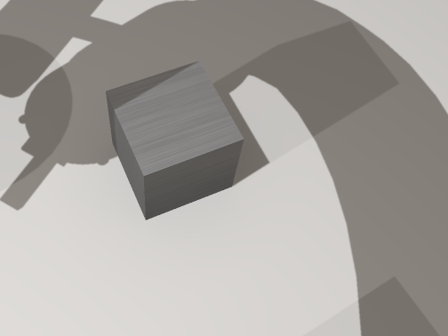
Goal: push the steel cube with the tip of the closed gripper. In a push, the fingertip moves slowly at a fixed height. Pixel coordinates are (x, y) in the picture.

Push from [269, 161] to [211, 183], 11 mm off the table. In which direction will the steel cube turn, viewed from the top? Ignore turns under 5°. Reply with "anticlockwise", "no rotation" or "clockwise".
clockwise
